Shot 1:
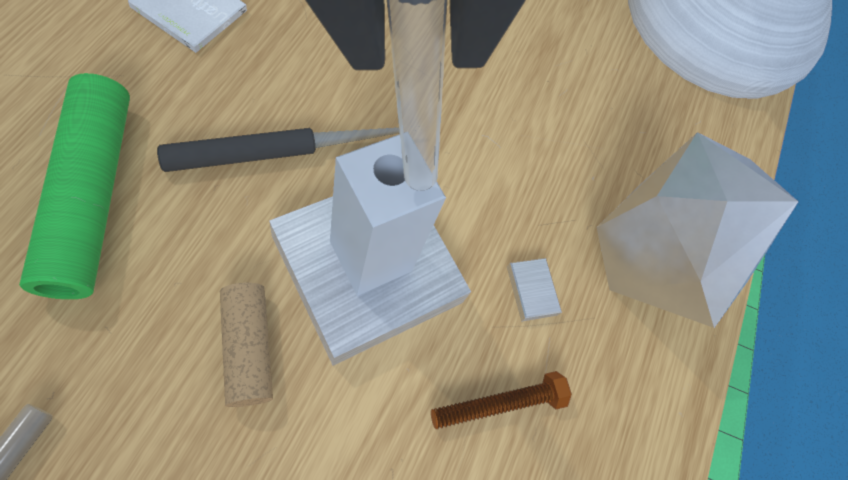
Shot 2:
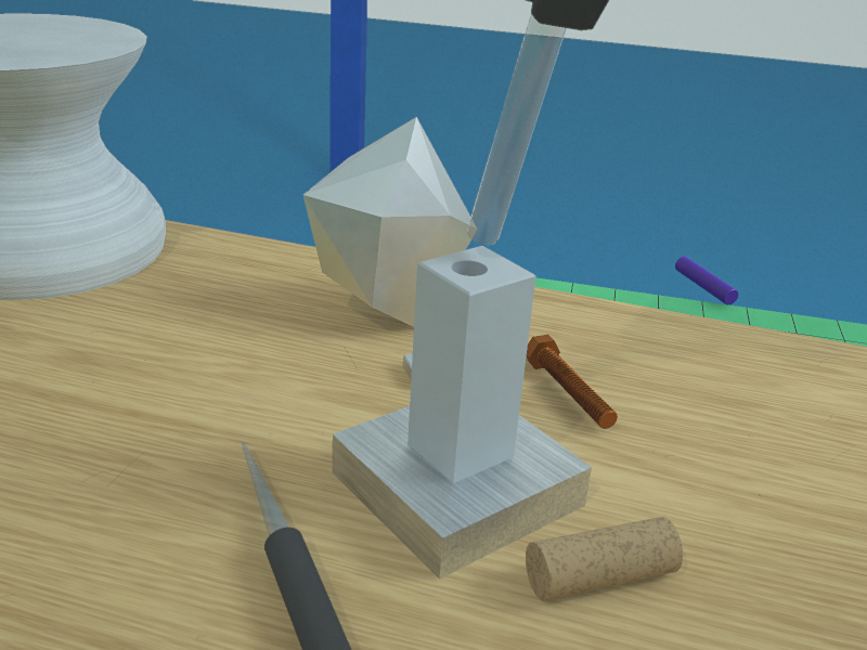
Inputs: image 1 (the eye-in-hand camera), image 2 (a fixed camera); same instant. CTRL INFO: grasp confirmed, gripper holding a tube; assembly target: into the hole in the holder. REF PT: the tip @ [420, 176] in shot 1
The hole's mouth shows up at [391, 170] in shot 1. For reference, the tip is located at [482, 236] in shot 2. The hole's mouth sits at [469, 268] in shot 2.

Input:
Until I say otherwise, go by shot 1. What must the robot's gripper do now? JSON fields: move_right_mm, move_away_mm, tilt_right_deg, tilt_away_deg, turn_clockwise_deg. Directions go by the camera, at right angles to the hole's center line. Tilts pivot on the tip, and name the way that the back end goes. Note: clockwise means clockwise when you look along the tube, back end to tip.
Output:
{"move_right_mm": -8.8, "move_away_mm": 2.8, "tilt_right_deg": 8, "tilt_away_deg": 10, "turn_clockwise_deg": 0}

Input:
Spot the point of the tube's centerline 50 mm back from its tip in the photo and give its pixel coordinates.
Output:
[418, 85]

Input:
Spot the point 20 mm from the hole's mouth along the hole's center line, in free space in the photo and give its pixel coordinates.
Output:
[400, 132]

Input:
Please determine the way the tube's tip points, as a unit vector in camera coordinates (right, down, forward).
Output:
[0.00, 0.26, 0.97]

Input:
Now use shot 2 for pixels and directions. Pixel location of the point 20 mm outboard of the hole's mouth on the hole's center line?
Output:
[474, 203]

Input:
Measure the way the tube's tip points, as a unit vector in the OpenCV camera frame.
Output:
[-0.22, 0.77, 0.59]

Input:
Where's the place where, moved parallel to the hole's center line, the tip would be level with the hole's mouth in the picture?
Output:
[480, 256]

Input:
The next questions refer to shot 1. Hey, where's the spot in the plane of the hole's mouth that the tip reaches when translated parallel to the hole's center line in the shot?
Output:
[417, 186]

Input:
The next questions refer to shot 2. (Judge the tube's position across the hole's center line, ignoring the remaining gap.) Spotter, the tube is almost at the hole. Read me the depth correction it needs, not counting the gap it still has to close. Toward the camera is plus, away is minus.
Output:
+8.7 mm

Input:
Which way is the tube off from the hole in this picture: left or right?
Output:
right

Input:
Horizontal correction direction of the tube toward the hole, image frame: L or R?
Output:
L
